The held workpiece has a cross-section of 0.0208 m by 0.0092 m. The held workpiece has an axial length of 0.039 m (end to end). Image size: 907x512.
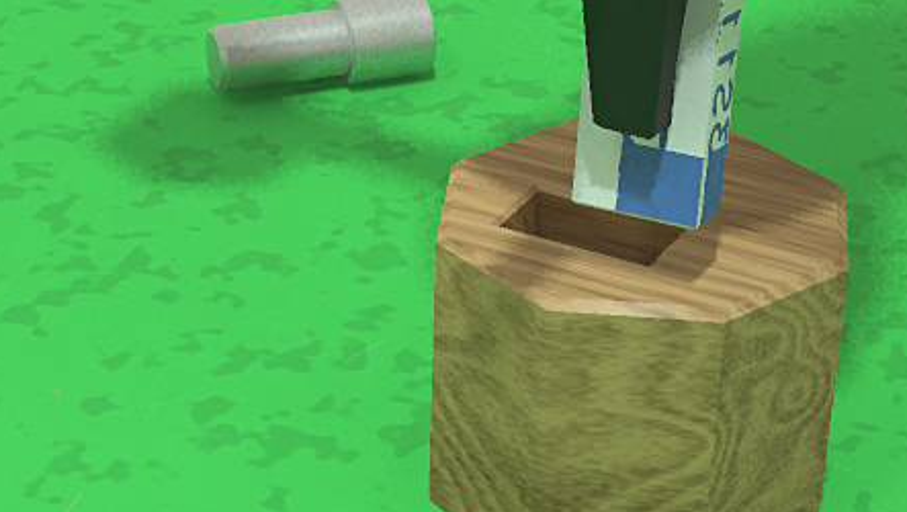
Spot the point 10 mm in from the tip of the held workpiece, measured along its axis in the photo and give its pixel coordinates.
[651, 147]
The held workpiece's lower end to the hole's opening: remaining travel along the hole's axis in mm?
10.9 mm
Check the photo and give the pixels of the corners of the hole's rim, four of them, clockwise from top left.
[497, 223], [538, 186], [685, 224], [647, 263]
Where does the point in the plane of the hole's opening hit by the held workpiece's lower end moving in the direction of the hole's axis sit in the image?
[640, 270]
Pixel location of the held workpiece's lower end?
[645, 209]
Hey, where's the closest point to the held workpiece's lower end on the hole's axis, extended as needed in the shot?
[595, 164]
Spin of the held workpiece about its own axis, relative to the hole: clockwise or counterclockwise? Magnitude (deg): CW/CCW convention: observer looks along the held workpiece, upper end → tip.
0 degrees
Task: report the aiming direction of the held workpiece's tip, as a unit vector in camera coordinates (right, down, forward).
[-0.03, 0.91, 0.41]
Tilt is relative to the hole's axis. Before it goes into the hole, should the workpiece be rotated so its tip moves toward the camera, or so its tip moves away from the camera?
It should be rotated so its tip moves away from the camera.
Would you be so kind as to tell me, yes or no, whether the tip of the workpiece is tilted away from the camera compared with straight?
No
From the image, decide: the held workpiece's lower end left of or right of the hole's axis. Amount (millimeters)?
8.3 mm right
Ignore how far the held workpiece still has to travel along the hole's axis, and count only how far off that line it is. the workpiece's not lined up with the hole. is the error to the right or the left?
to the right
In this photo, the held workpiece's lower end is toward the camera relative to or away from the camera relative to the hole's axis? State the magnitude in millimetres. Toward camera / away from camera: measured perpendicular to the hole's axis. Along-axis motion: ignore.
14.4 mm toward
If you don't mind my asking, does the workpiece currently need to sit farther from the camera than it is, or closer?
farther
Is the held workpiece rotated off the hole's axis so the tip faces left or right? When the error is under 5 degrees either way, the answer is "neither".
neither
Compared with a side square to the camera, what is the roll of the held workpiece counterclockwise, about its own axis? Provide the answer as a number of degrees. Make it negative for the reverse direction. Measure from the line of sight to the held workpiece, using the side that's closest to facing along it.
-22
